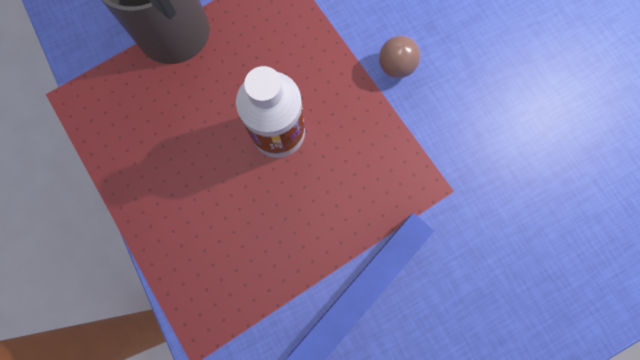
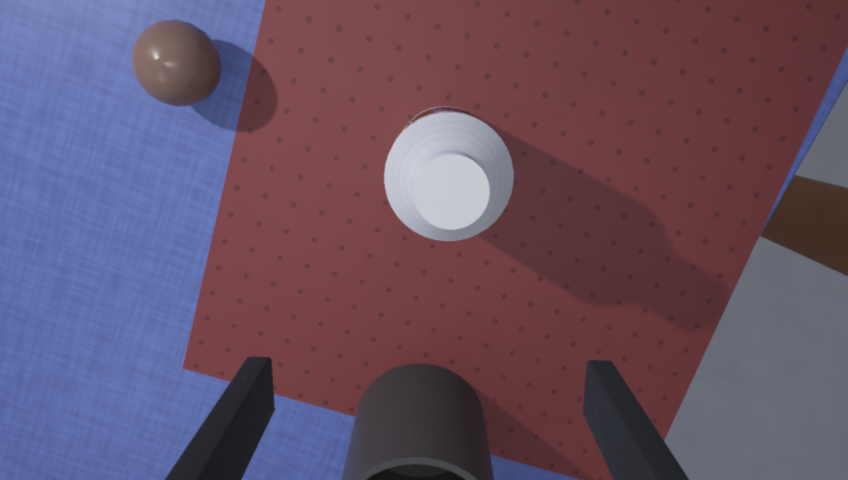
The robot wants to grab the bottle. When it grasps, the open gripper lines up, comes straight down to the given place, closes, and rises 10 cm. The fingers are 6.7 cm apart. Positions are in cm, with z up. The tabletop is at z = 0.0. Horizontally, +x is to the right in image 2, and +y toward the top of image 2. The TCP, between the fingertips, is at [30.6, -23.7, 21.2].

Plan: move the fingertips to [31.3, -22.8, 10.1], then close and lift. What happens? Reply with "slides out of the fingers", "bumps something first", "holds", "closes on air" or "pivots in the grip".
slides out of the fingers
